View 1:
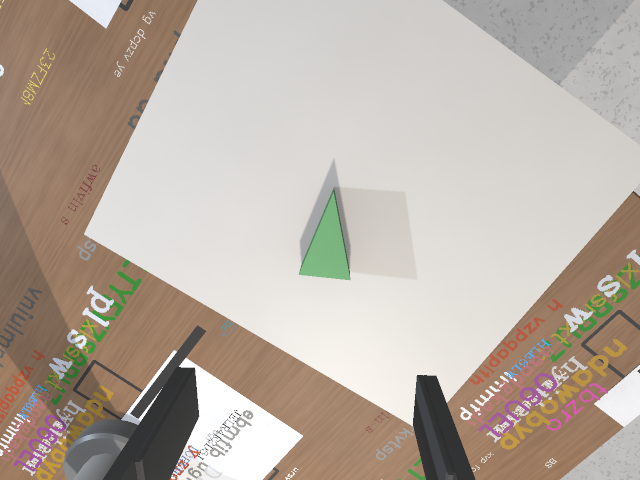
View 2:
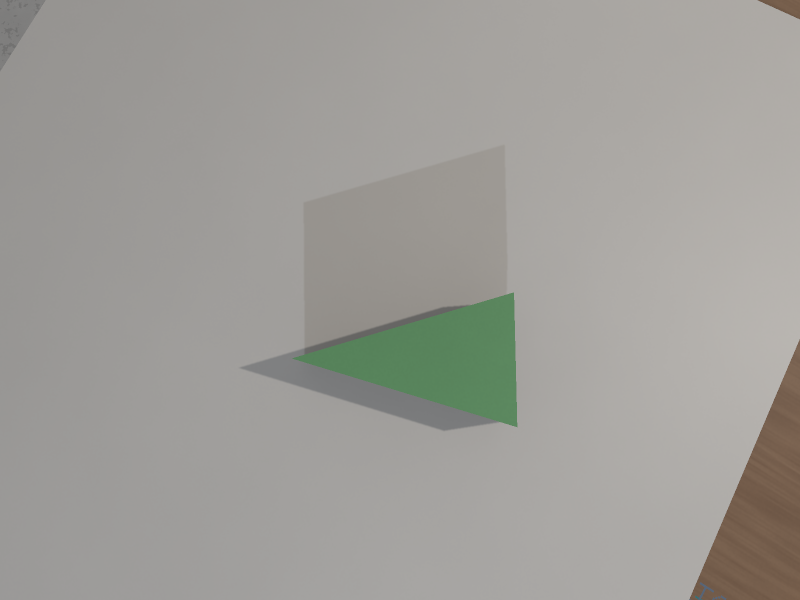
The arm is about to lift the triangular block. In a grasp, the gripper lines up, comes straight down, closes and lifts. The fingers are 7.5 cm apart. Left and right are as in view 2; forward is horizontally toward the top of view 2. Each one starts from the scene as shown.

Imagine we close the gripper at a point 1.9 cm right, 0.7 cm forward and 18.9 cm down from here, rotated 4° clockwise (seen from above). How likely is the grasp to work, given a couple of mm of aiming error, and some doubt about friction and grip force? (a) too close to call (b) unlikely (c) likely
c

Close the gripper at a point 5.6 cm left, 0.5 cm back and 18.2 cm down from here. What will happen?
The fingers miss it, and close on air.

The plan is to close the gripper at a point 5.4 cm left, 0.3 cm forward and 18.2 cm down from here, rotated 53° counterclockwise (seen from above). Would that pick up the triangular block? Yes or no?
No

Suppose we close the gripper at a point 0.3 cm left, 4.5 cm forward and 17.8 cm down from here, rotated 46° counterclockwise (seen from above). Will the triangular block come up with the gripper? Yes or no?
No

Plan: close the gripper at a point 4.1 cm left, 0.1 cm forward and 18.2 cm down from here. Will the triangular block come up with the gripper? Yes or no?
Yes

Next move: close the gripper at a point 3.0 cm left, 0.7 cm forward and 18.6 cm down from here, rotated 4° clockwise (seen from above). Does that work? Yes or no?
Yes

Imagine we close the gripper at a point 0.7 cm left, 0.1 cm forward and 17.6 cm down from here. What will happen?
It's held firmly, and lifts cleanly.

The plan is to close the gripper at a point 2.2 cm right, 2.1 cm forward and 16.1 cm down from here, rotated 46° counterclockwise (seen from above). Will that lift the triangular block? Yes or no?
No

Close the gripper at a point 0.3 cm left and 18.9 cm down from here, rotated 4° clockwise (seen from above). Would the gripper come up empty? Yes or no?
No

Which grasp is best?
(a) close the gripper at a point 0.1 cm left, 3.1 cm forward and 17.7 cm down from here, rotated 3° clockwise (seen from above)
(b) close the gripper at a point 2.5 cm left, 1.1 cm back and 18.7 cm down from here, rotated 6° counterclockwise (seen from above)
(b)
